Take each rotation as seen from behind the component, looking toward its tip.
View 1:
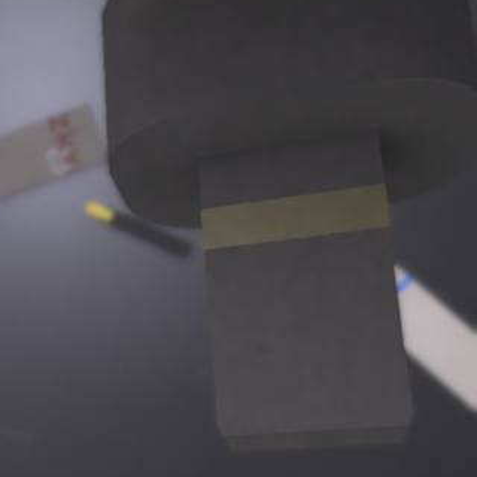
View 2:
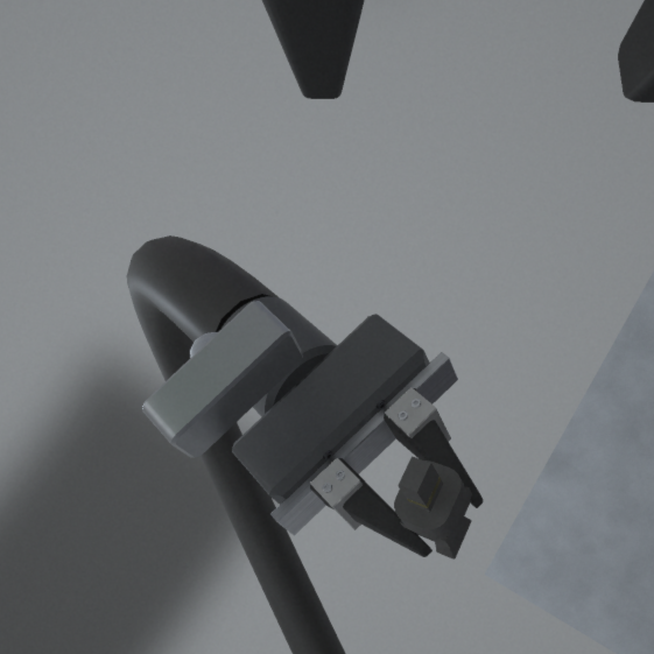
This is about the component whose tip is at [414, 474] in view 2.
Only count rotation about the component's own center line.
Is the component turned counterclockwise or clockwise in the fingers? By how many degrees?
clockwise, 22°

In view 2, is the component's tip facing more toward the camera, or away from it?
toward
